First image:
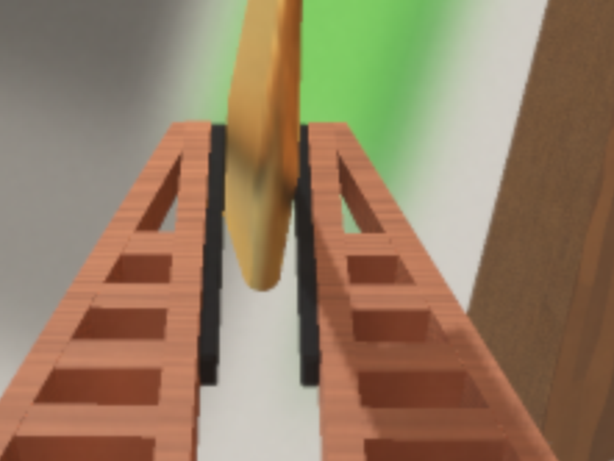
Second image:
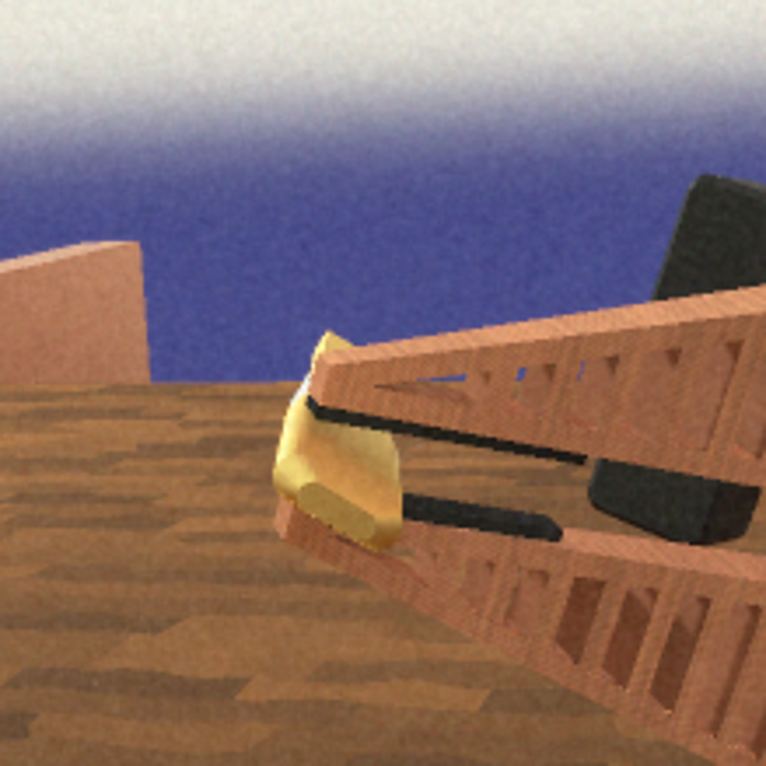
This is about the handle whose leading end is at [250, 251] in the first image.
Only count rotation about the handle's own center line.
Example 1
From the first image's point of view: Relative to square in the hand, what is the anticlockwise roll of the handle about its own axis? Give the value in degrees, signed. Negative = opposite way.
+17
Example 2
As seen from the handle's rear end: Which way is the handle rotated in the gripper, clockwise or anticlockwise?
Anticlockwise
